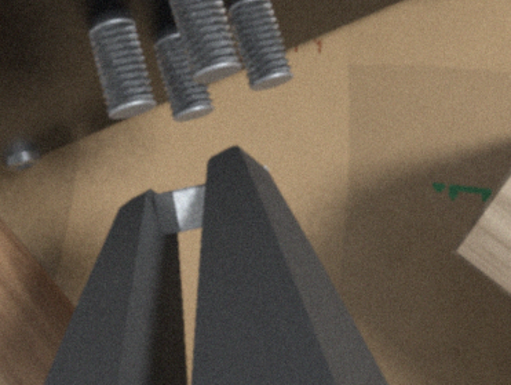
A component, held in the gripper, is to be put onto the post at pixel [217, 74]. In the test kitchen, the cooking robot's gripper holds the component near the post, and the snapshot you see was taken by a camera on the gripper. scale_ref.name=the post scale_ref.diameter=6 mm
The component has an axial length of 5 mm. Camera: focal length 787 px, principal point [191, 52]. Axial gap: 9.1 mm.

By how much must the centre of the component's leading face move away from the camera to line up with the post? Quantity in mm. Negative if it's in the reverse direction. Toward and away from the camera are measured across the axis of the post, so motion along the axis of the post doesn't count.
-16.7
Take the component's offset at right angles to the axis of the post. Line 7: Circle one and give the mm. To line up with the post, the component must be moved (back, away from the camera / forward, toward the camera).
Forward, toward the camera, 16.7 mm
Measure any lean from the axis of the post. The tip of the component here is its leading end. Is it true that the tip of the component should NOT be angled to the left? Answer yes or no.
no
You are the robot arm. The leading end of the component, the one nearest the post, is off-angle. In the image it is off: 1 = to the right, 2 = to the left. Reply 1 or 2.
1
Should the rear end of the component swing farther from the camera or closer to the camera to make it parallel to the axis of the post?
Closer
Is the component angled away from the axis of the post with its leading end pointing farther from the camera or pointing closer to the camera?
Closer
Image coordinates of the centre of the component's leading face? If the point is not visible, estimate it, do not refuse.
[196, 185]
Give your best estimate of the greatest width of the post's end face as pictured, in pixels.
52 px
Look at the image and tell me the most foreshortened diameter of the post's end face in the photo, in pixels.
13 px
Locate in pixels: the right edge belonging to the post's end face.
[242, 67]
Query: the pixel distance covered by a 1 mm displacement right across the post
9.0
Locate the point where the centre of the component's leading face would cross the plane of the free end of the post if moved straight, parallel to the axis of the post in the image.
[177, 117]
